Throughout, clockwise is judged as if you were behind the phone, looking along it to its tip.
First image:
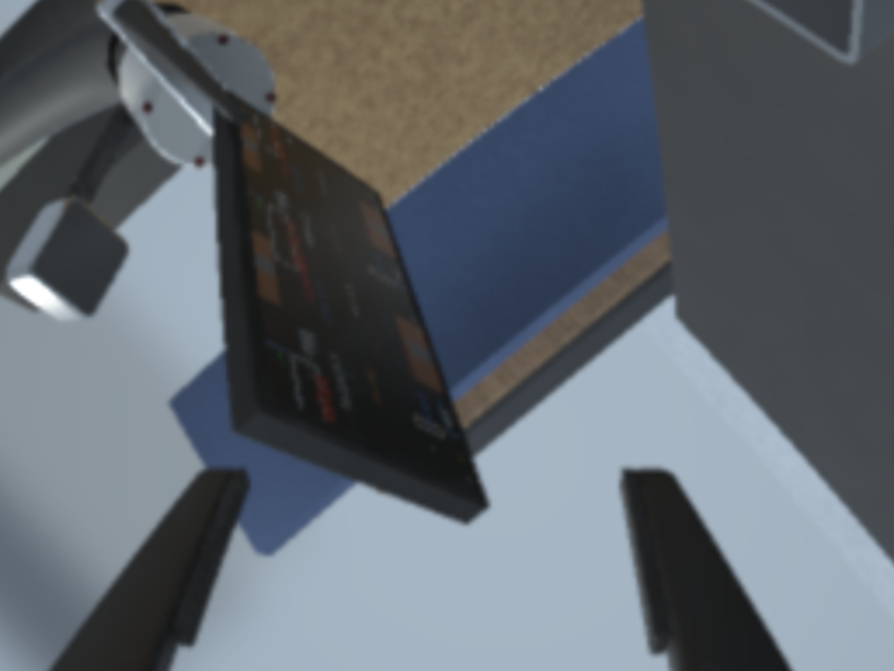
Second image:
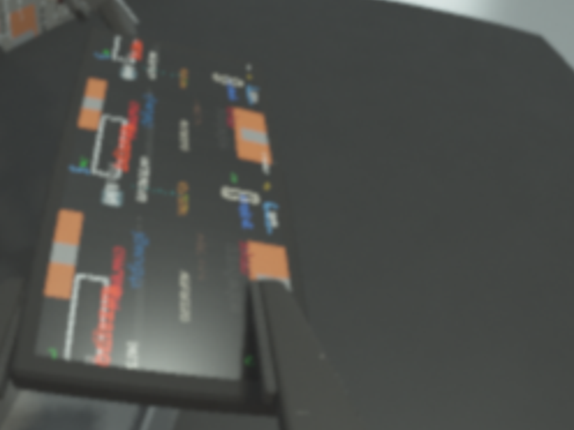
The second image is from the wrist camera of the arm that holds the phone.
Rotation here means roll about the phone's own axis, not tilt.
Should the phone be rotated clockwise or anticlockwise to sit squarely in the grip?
Anticlockwise
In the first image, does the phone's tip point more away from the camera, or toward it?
Toward
